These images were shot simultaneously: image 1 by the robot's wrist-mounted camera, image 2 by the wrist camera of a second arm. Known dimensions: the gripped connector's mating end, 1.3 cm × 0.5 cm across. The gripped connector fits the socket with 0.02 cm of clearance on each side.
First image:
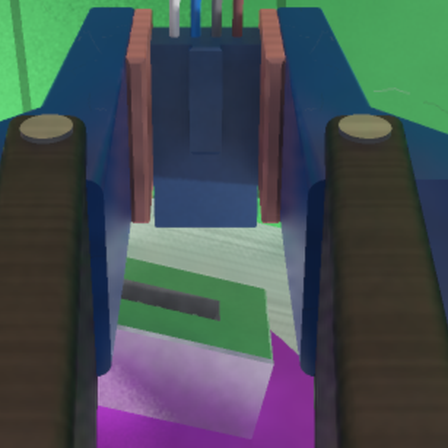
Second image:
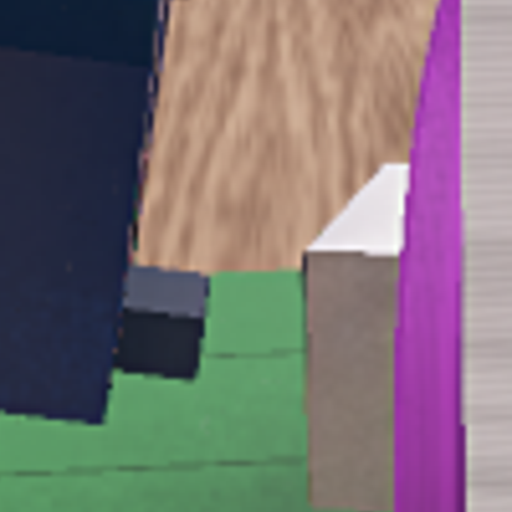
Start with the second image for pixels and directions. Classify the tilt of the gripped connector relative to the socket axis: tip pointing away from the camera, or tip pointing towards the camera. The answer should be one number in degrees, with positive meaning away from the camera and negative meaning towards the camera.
16

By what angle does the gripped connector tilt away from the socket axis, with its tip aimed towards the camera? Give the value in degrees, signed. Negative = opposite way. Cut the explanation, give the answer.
-16

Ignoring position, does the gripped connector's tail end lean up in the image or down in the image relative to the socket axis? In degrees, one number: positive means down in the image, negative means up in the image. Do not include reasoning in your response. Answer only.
-5

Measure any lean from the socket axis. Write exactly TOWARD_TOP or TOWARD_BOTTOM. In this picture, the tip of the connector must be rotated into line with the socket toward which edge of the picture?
TOWARD_TOP

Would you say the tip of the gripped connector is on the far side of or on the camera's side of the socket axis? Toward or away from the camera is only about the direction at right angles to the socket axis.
far side

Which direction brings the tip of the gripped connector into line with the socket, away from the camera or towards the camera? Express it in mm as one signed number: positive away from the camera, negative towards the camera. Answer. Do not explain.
-2.1

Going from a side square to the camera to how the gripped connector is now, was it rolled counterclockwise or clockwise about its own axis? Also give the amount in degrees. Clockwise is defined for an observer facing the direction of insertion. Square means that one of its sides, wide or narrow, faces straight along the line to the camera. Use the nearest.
16° clockwise

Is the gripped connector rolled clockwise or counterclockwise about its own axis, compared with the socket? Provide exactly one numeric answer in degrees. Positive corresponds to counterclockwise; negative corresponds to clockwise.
2

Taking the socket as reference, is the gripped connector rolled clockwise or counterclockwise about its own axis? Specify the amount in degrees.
2° counterclockwise
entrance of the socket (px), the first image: [170, 299]
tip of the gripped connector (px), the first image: [205, 218]
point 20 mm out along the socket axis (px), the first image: [206, 159]
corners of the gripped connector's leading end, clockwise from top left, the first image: [156, 207], [255, 207], [256, 228], [154, 228]
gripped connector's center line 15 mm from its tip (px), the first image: [205, 114]
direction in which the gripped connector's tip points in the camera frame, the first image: [0.00, 0.92, 0.40]
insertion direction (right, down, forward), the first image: [-0.24, 0.94, 0.24]
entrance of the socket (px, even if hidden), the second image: [345, 326]
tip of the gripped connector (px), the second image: [204, 326]
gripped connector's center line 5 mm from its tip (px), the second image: [140, 318]
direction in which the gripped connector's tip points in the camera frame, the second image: [0.99, 0.14, 0.06]
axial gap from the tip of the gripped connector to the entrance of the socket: 11.8 mm
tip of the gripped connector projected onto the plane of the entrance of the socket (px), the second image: [351, 333]
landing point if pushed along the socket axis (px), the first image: [184, 298]
